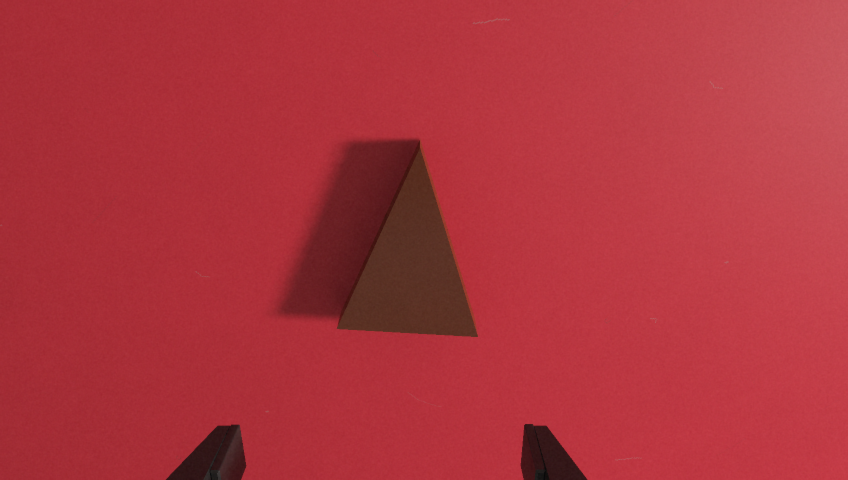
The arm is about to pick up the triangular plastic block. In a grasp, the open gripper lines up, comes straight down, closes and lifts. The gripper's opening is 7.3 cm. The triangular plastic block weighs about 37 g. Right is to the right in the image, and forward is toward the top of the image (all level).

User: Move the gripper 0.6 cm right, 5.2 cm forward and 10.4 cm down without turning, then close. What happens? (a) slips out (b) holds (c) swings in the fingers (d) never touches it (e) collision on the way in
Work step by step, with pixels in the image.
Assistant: Open fingertips: (319, 154) and (501, 155)
Their height above the table: 0.7 cm
Way in: clear.
The fingers overlap it by 0.9 cm from their tips.
Width at the pads: 0.8 cm
Once gripped, the pads press on it about 20° from head-on.
Weight: about 37 g
Center of mass: (411, 268), 4.9 cm horizontally from the middle of where it's gripped
The pads can hold that.
Answer: b
